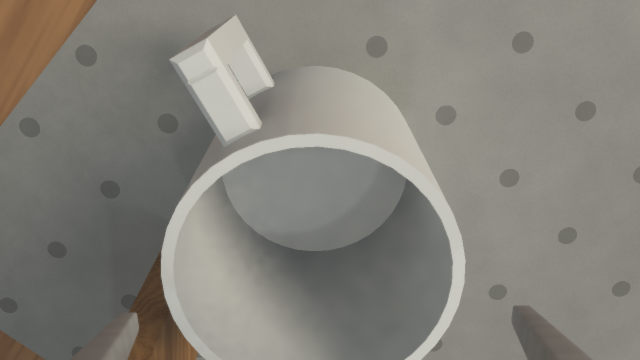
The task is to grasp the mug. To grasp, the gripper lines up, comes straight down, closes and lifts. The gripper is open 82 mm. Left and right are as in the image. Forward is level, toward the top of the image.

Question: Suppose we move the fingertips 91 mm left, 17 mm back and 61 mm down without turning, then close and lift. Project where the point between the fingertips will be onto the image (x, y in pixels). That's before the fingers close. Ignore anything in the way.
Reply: (43, 251)

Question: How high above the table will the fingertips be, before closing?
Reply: 67 mm

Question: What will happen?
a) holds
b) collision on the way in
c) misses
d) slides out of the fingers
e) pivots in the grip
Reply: b

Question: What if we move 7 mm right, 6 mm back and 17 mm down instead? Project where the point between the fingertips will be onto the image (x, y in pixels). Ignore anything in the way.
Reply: (350, 298)

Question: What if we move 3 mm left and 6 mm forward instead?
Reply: (310, 292)
